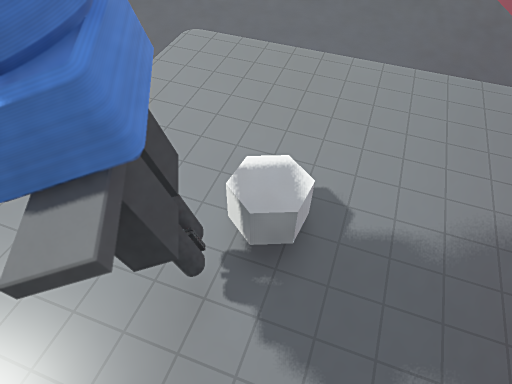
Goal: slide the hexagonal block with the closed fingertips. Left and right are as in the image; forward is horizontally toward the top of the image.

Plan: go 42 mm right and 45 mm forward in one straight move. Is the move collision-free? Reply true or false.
false
